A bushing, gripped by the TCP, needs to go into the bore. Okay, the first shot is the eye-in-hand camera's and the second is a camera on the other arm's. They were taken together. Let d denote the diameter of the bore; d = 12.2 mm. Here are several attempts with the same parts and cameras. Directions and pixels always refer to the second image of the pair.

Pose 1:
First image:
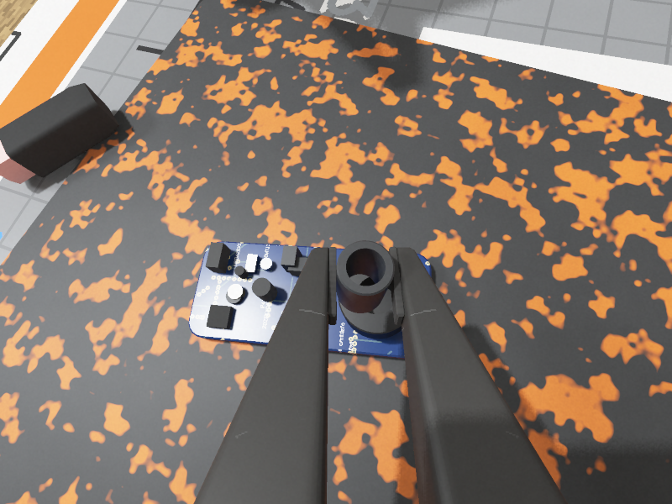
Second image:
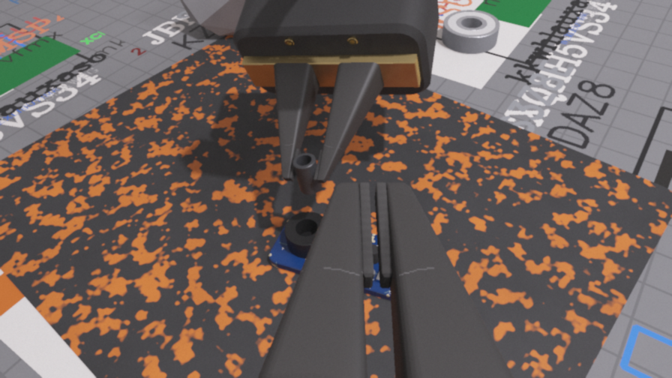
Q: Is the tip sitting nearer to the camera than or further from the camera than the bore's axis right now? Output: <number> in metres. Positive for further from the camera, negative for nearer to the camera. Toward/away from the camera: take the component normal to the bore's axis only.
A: +0.0035
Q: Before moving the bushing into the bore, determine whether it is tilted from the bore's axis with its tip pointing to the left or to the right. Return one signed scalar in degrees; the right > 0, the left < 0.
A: +6
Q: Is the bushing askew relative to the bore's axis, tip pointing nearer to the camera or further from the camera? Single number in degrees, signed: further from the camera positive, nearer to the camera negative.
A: -3
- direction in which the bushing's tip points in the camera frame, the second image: [0.16, 0.71, 0.68]
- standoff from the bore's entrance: 0.0271 m

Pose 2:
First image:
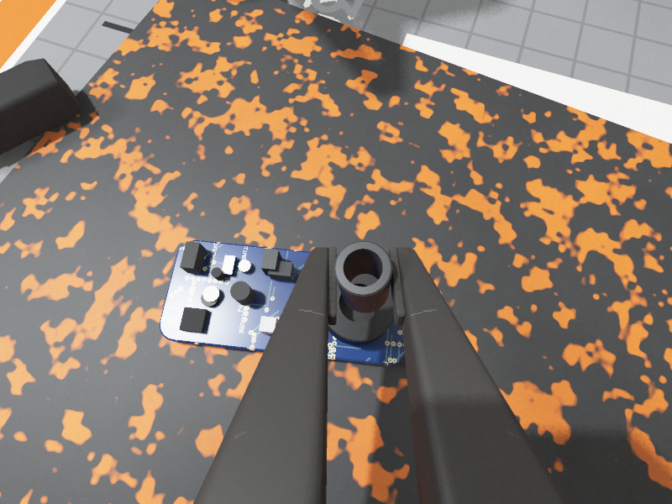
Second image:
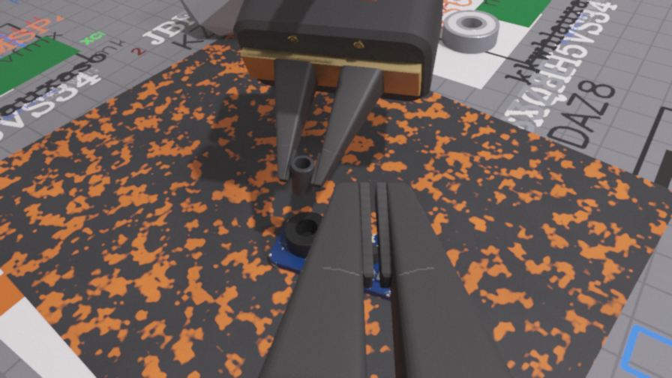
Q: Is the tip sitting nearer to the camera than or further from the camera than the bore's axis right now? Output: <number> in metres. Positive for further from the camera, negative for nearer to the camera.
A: +0.0022
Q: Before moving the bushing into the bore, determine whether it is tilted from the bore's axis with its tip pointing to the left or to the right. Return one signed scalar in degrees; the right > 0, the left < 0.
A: -5
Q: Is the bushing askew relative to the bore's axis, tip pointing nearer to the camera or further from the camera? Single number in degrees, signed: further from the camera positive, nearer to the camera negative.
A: +2
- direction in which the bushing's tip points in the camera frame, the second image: [-0.04, 0.67, 0.74]
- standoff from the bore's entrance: 0.0280 m

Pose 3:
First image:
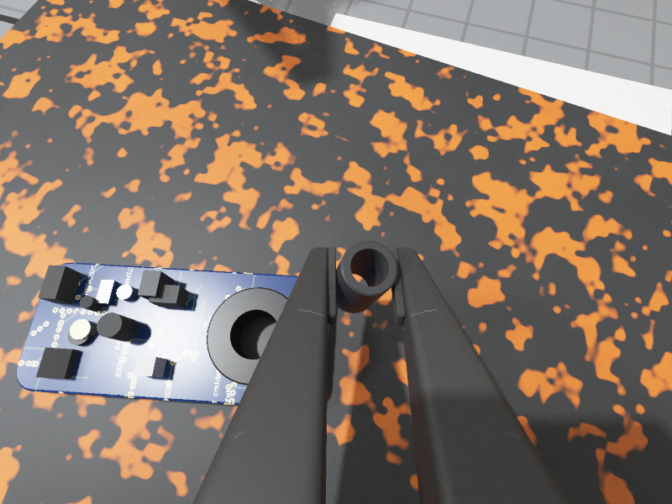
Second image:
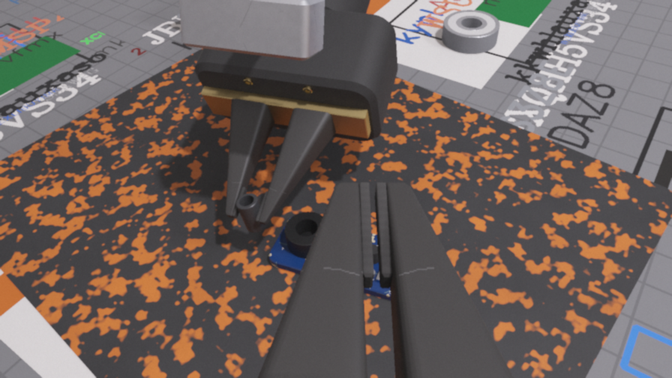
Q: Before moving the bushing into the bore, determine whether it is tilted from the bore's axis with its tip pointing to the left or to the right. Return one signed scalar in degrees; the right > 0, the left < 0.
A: +7
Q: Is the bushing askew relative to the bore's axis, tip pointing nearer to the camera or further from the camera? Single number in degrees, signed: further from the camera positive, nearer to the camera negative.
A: -4
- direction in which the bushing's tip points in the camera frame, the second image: [0.19, 0.72, 0.67]
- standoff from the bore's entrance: 0.0065 m

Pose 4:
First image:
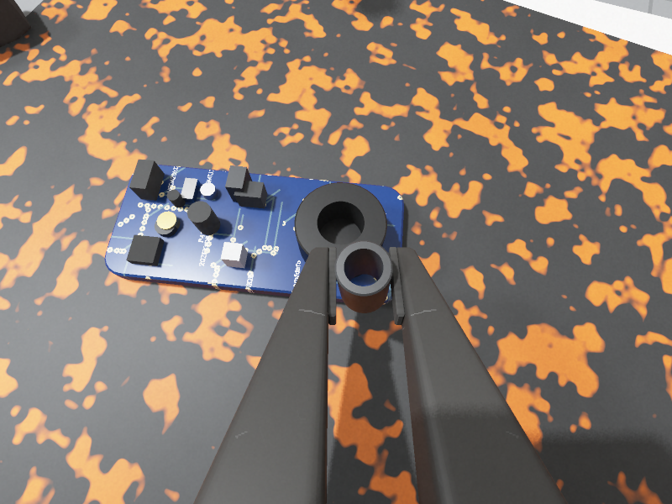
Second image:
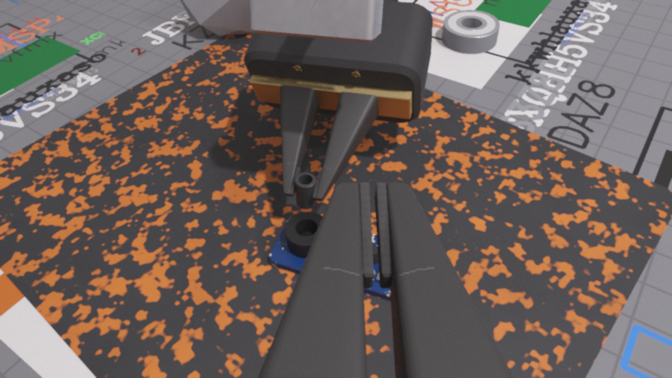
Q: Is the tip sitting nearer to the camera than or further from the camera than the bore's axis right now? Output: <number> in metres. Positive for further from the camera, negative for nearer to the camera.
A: +0.0185
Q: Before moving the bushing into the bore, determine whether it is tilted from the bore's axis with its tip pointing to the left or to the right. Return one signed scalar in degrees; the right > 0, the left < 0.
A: -4
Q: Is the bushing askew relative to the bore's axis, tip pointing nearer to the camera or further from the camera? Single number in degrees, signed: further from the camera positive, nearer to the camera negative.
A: +1
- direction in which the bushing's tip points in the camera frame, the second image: [-0.02, 0.69, 0.73]
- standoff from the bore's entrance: 0.0006 m

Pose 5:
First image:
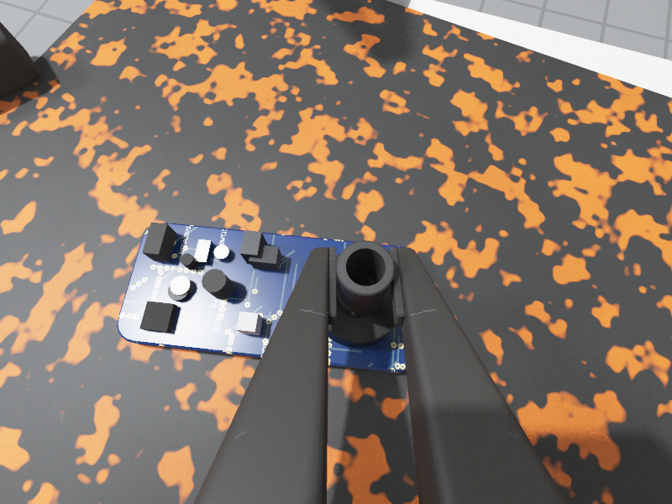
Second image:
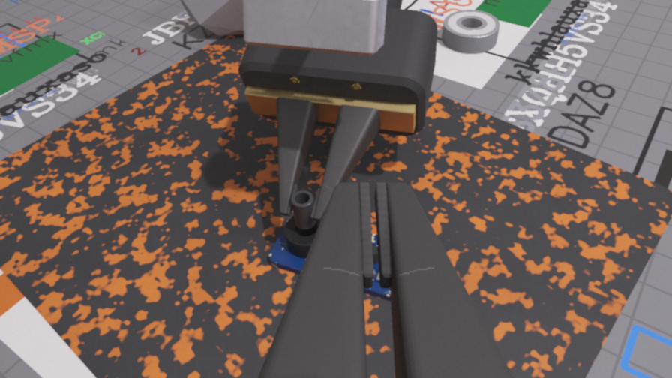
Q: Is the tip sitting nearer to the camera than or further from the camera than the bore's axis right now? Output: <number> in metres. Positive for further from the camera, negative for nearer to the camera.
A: +0.0001
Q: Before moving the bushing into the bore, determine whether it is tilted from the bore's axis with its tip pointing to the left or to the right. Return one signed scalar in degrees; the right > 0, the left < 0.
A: 0
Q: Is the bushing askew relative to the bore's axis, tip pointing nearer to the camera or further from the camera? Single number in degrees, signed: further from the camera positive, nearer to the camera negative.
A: 0
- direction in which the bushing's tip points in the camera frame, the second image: [0.05, 0.70, 0.72]
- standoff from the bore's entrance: 0.0051 m

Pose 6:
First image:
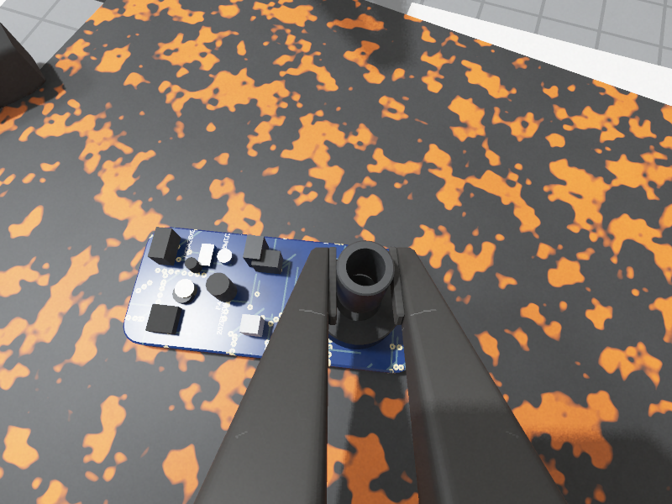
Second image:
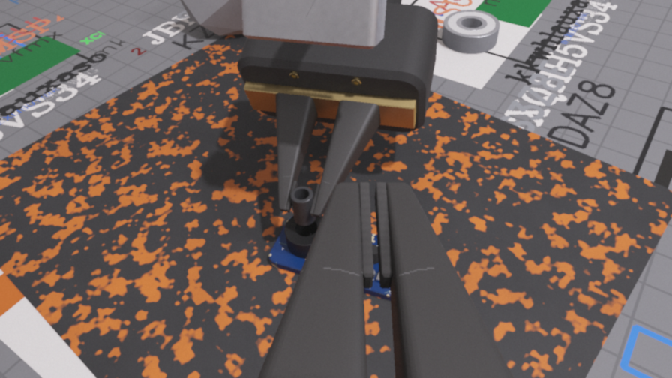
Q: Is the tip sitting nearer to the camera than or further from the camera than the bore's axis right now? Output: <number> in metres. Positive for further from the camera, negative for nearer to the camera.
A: 0.0000
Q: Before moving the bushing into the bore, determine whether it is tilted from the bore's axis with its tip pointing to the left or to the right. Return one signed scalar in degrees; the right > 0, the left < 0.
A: 0
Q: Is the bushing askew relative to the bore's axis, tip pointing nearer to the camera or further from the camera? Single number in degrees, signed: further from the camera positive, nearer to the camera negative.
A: 0
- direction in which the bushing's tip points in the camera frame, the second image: [0.05, 0.70, 0.72]
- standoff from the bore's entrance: 0.0082 m
